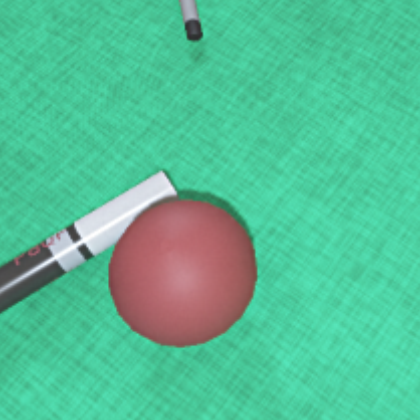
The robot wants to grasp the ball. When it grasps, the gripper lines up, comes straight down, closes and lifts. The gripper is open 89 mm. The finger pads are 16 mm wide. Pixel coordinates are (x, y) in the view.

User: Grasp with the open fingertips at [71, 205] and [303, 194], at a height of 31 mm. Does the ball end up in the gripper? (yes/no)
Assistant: no
